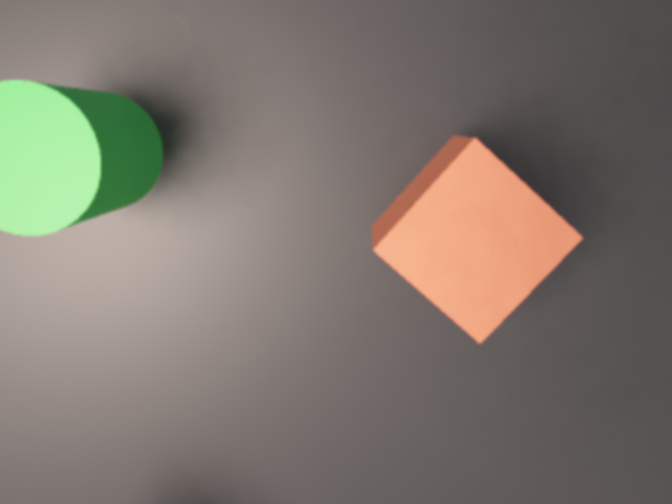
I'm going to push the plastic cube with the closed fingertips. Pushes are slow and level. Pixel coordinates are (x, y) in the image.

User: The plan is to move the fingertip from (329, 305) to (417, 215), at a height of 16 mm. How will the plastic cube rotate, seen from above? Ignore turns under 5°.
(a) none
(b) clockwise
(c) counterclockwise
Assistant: b
